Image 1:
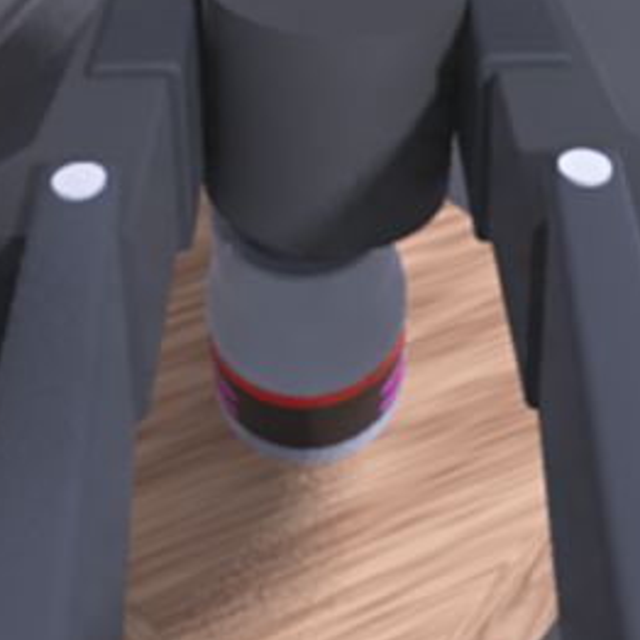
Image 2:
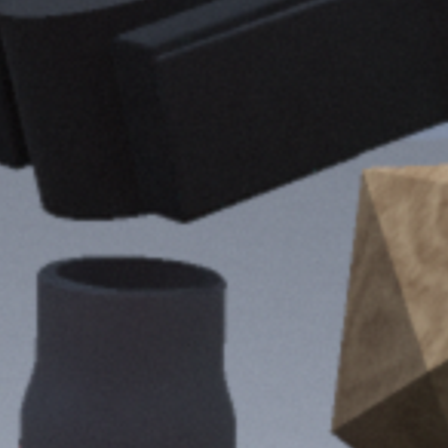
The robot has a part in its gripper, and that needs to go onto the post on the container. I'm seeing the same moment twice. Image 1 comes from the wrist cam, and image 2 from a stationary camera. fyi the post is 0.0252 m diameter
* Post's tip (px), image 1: (302, 198)
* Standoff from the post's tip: 11.5 mm
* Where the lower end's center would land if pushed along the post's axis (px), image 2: (151, 266)
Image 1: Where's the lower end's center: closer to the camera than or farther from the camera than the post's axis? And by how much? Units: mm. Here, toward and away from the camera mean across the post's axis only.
Closer, 5.5 mm
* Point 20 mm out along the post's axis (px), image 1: (298, 95)
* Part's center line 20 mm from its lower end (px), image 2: (121, 42)
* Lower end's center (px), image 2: (153, 183)
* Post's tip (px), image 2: (131, 274)
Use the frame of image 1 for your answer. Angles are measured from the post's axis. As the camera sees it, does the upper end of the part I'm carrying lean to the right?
Yes
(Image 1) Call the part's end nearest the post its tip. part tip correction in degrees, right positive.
4
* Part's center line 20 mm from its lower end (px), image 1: (332, 34)
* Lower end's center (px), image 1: (326, 173)
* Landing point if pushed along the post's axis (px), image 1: (327, 231)
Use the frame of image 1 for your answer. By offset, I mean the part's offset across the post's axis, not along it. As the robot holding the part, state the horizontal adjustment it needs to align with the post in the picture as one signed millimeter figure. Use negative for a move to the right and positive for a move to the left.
+3.2 mm
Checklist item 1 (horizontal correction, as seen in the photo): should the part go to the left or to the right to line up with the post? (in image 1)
Left
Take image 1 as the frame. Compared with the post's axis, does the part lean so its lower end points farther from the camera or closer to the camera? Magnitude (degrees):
Closer, 15°
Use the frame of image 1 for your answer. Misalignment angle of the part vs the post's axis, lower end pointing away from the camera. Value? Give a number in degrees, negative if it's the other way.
-15
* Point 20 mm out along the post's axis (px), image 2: (135, 126)
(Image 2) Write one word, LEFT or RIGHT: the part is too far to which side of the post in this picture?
RIGHT
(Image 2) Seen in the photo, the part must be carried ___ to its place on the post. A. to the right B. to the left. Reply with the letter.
B
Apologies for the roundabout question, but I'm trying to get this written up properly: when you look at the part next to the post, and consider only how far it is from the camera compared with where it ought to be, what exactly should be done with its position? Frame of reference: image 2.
Move it closer to the camera
